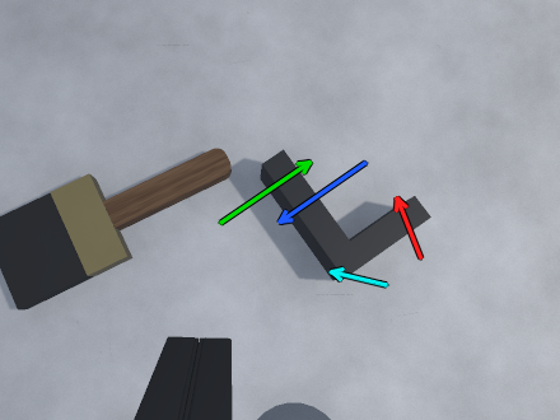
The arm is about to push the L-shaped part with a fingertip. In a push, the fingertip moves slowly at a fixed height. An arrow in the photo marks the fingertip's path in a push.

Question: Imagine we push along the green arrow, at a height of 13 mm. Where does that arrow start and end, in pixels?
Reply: From (221, 222) to (309, 162)

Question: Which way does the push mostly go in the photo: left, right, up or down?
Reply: right

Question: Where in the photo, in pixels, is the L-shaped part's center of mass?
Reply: (335, 223)

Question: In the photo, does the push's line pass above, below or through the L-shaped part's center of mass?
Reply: Above it

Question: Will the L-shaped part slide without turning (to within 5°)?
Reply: No
